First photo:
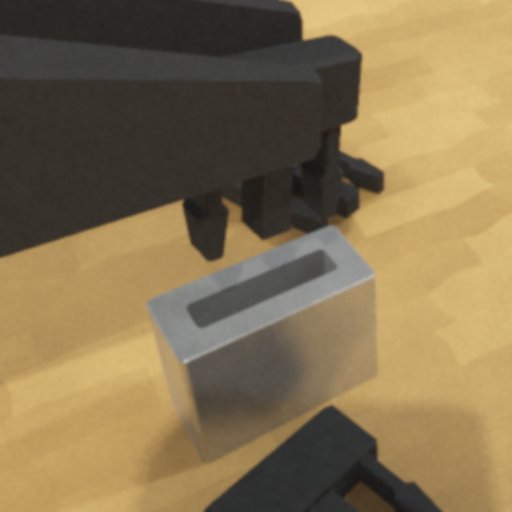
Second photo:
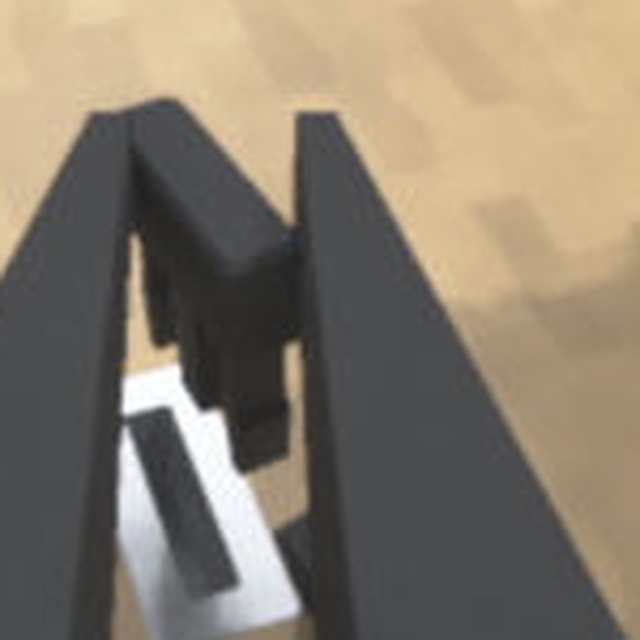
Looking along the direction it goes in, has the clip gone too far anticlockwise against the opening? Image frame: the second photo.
Yes
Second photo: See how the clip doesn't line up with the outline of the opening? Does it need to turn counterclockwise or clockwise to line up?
clockwise
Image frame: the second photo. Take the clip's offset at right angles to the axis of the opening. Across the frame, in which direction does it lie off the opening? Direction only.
right
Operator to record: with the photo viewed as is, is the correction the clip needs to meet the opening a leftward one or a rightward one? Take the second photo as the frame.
Leftward
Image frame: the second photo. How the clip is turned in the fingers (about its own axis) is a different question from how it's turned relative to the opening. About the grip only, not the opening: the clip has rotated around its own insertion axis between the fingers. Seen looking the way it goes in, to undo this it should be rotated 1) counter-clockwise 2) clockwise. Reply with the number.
2
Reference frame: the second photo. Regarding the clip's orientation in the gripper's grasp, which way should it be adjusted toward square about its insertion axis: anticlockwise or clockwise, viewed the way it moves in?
Clockwise
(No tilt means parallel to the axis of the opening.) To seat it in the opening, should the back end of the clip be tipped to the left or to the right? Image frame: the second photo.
right
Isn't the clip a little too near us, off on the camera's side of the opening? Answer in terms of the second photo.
No
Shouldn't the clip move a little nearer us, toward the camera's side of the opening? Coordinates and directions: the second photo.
Yes
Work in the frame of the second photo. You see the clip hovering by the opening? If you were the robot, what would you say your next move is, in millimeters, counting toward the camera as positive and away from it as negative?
+1.9 mm
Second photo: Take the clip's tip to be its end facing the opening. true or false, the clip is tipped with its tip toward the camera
true
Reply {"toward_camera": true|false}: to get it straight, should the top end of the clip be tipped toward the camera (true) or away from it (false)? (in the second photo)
{"toward_camera": true}
